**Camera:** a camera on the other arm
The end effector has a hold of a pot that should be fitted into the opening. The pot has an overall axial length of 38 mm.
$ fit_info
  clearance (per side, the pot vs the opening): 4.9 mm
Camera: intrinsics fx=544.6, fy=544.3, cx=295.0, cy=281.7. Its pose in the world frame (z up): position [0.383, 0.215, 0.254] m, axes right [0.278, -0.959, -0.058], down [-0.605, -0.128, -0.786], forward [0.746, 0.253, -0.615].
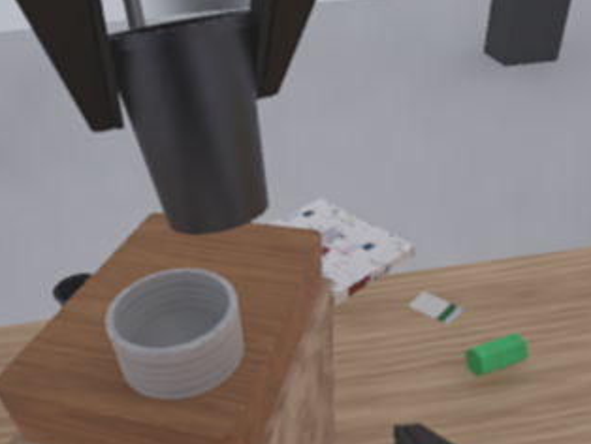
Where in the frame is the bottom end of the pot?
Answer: [218, 212]
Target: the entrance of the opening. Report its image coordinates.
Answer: [171, 306]
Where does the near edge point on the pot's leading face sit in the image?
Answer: [225, 230]
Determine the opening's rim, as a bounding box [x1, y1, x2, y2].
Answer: [112, 271, 229, 347]
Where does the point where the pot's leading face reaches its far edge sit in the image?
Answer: [212, 196]
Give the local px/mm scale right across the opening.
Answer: 3.7
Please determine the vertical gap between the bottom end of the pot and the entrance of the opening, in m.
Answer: 0.0357 m
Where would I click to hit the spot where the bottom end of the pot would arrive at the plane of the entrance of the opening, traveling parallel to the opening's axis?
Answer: [238, 329]
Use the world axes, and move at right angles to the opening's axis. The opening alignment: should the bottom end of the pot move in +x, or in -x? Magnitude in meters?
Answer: +x, 0.0048 m
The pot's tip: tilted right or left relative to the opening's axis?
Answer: right
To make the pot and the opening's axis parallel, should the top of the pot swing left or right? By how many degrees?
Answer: right, 3 degrees
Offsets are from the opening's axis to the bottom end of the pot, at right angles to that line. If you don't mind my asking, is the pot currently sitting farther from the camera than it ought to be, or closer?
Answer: closer
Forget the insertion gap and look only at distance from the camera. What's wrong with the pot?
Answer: Too close to the camera.
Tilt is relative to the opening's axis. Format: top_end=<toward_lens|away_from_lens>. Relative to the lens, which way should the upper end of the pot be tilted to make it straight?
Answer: top_end=toward_lens
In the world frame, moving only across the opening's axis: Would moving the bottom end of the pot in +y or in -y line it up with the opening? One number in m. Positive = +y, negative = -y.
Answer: 0.0218
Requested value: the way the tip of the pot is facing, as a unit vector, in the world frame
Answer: [-0.11, -0.13, -0.99]
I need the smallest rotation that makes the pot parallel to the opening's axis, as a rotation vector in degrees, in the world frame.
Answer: [8, -6, 0]
